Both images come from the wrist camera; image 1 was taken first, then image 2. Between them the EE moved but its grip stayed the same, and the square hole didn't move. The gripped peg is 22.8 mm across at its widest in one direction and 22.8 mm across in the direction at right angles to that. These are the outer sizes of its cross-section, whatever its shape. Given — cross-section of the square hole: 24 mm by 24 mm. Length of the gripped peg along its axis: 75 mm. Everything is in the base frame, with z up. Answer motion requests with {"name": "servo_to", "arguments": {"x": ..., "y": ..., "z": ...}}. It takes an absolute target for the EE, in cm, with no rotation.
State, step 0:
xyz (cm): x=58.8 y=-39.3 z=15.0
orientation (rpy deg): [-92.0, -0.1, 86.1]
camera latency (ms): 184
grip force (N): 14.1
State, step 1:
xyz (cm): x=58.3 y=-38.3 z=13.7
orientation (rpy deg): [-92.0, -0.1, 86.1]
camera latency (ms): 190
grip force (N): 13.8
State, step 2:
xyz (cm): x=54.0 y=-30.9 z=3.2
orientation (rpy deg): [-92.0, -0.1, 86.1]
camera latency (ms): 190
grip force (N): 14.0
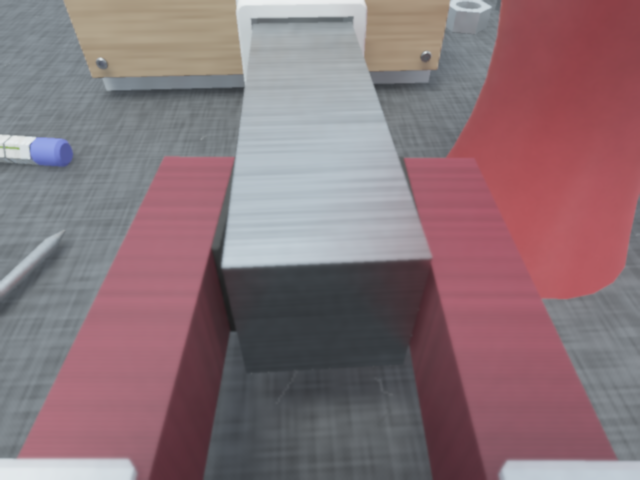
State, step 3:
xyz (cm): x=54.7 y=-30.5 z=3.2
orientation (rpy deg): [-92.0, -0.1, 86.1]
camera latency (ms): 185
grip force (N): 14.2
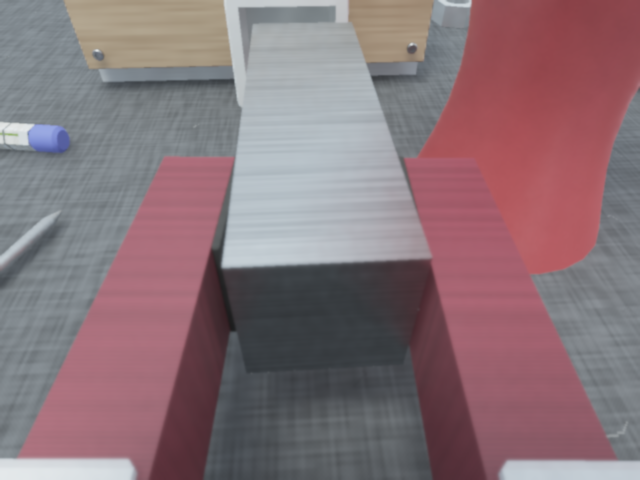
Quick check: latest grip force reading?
14.2 N
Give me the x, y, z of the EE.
x=54.7 y=-30.5 z=3.2
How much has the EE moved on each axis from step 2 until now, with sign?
x=0.7 y=0.4 z=0.0
